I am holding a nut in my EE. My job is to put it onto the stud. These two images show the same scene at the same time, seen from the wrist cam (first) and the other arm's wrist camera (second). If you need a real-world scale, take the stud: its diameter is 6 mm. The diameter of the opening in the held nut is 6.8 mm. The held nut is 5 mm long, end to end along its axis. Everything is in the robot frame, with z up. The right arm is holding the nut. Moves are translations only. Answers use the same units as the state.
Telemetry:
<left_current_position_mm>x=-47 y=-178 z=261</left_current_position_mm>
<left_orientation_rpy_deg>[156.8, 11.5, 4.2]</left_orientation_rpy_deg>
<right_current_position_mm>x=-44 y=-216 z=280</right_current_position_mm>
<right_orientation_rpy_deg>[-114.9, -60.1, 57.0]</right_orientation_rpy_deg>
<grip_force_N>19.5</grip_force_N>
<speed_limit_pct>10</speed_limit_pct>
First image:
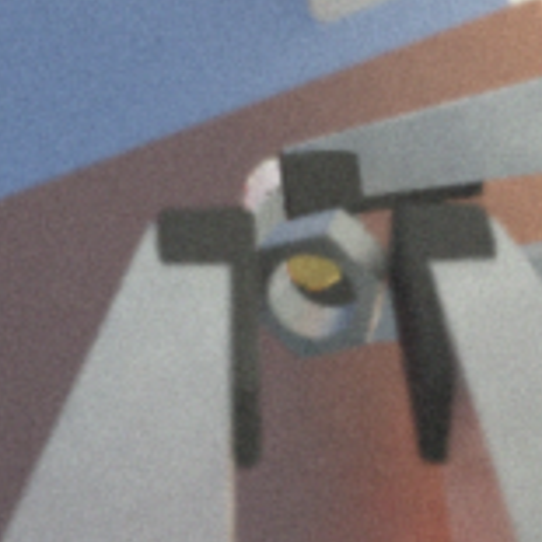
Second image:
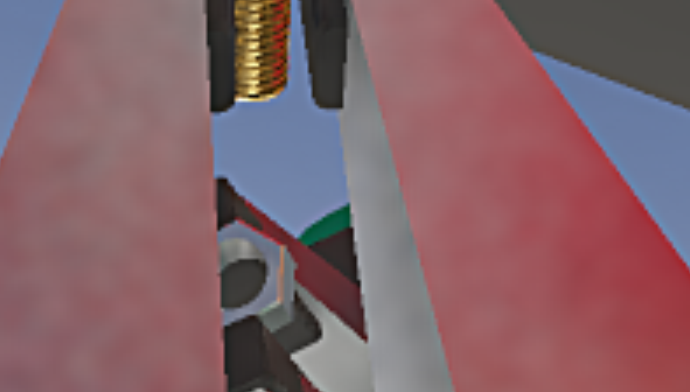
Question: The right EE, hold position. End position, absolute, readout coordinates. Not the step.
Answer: x=-44 y=-216 z=280
